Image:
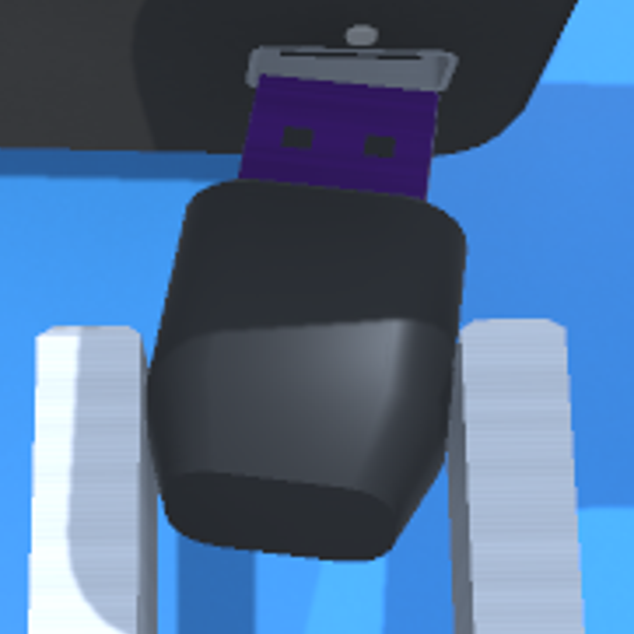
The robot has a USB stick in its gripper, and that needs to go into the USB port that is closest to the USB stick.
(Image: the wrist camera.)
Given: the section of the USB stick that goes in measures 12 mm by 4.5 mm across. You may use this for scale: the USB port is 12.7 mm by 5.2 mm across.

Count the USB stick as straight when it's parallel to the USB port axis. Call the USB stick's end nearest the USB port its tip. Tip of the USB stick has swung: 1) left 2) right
2

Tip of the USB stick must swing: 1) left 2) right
1

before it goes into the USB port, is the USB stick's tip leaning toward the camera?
no

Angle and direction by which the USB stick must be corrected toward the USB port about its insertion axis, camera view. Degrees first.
6° clockwise
